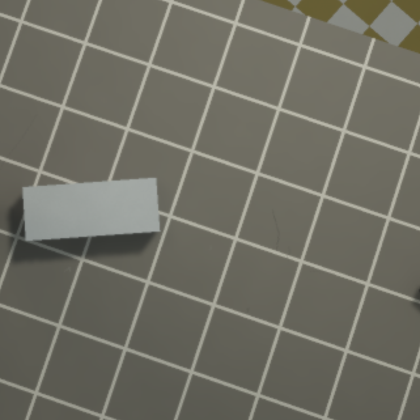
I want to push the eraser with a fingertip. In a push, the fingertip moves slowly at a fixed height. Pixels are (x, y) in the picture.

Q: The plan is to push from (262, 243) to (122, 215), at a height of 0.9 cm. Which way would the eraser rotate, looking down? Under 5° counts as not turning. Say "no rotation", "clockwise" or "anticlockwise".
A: no rotation
